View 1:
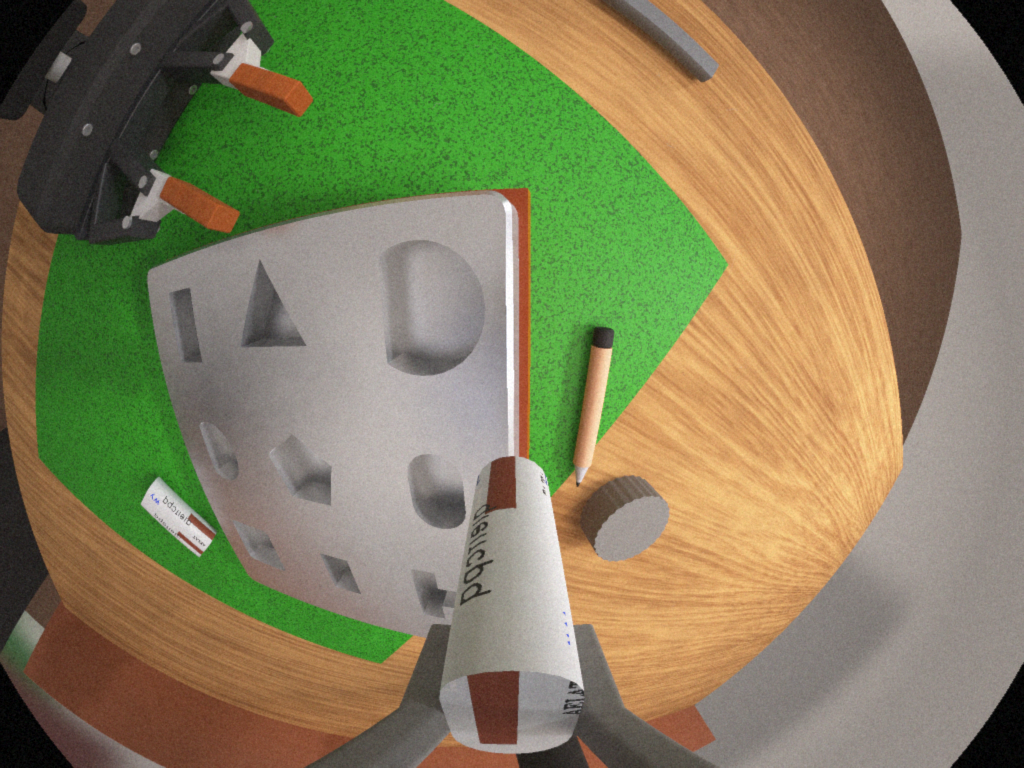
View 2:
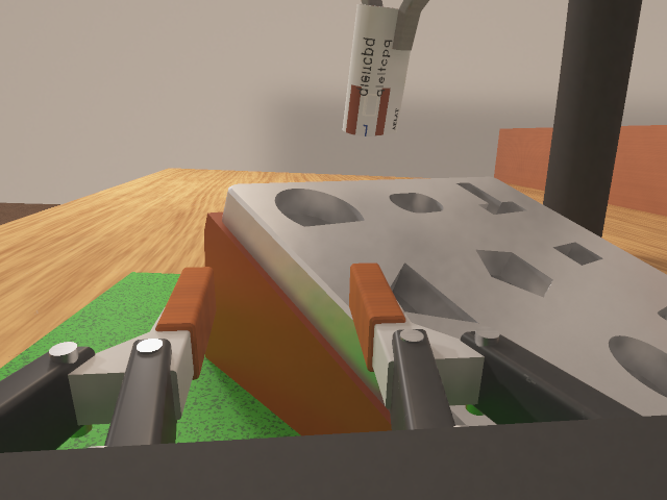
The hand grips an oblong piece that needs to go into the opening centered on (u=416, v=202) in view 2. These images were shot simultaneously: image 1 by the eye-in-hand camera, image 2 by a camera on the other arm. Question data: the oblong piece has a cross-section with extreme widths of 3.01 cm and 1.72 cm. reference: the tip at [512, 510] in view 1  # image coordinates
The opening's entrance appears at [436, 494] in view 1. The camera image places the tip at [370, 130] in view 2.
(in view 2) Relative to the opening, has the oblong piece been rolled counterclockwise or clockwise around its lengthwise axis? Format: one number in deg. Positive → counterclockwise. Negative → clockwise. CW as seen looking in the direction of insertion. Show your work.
Across its tip, its midline runs from [346, 132] to [391, 128]
Matched to the opening, that would run from [346, 132] to [391, 128]
So it's rolled about 0°
Answer: 0
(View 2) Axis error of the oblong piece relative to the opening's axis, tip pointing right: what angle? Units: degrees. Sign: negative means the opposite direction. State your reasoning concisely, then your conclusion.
Tip at [370, 130]
50 mm back along its center line: [386, 18]
If it were straight, that would be at [406, 22]
The difference has a component of 20.2 px left
At about 2.26 px/mm, that's 20.2 / 2.26 = 8.9 mm
Its back end leans asin(8.9 / 50) = 10° that way, so its tip points right
Answer: 10
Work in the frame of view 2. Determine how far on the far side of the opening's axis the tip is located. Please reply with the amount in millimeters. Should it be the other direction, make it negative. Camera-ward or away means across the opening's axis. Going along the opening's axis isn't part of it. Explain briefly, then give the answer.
View 2: tip at [370, 130], opening at [416, 202]
View 1: tip at [512, 510], opening at [436, 494]
Let g be the gap along the axis, d the offset away from view 2's camera, and s the offset to the right in view 2
s ≈ -34.0 mm
In view 2 it looks 24.3 mm out along the axis: 0.94 g + 0.34 d + 0.03 s = 24.3
In view 1 it looks 18.2 mm across the axis (right is positive): 0.92 d - 0.4 s = 18.2
Solving: g = 25.1 mm, d = 5.0 mm
Answer: 5.0
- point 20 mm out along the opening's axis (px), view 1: [416, 533]
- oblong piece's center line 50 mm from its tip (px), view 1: [512, 696]
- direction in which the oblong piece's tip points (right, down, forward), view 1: [0.00, -0.23, 0.97]
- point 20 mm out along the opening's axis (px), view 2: [432, 165]
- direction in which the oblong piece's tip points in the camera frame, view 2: [-0.10, 0.89, 0.45]
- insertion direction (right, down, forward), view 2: [-0.28, 0.84, 0.47]
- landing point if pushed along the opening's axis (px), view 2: [354, 176]
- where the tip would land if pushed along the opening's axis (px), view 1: [522, 457]
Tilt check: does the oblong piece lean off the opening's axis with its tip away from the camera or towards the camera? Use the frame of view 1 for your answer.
away
